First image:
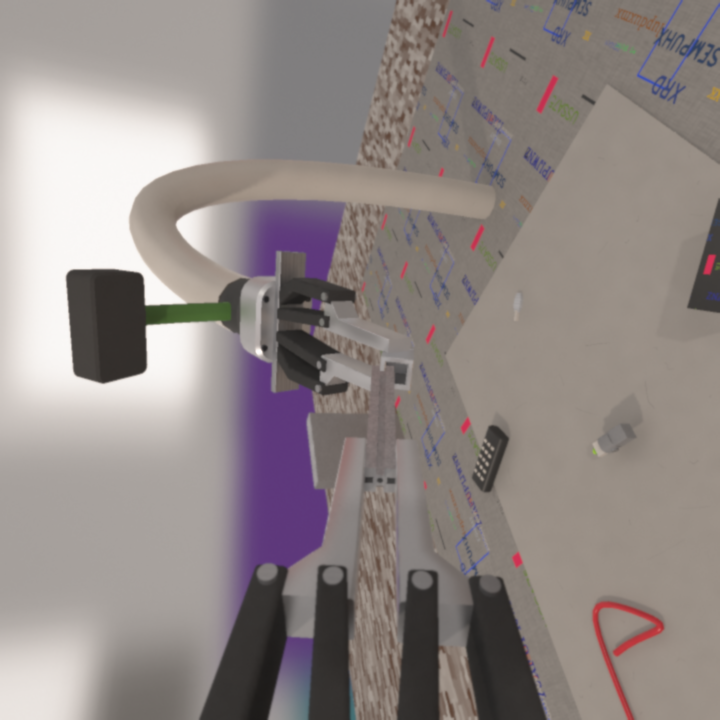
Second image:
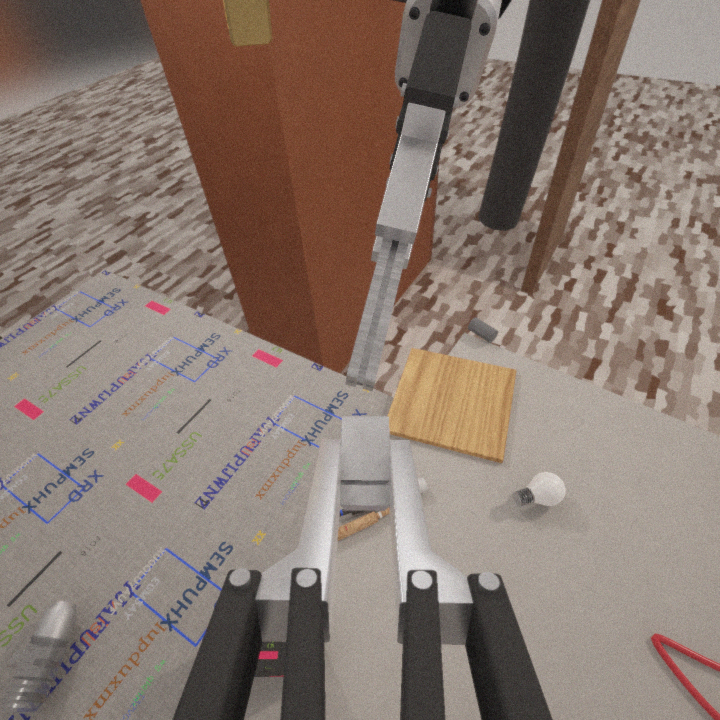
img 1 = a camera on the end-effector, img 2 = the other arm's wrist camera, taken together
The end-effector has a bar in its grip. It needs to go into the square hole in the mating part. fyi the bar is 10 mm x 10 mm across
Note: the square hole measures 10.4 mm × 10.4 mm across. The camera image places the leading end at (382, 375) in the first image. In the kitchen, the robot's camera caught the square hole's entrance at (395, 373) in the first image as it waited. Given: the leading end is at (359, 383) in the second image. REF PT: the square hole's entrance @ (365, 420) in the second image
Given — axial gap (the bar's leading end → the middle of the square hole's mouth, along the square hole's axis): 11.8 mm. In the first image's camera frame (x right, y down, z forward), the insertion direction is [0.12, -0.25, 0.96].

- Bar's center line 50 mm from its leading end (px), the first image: (381, 442)
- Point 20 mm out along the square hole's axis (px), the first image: (393, 386)
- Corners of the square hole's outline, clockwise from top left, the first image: (386, 362), (407, 364), (405, 385), (384, 382)
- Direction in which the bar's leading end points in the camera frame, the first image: [0.06, -0.46, 0.89]
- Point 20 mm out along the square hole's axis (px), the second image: (366, 366)
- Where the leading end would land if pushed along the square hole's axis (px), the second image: (359, 416)
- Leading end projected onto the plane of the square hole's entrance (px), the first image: (384, 368)
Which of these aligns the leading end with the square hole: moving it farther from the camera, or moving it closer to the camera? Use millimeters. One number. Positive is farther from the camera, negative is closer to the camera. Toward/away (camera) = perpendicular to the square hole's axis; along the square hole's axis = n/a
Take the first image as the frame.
+1.6
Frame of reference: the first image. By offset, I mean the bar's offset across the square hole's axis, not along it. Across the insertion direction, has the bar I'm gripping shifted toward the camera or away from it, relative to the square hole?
It has shifted toward the camera.
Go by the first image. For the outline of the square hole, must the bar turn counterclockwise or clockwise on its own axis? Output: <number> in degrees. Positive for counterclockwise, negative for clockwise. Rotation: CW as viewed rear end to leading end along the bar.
-4
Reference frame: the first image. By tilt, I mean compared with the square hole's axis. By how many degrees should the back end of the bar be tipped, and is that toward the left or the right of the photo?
5°, toward the left.
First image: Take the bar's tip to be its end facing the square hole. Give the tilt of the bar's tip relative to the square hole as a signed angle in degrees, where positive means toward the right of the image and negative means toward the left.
-5°
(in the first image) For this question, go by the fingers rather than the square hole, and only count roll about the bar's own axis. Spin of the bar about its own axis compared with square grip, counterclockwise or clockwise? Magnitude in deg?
0 degrees
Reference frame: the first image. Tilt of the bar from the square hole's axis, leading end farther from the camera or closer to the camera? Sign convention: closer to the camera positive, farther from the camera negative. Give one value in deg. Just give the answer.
+12
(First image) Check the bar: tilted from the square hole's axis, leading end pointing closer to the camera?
Yes
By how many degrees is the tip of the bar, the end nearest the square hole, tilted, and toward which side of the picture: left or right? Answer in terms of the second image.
13° to the left
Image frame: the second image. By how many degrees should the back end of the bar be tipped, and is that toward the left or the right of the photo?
13°, toward the left.
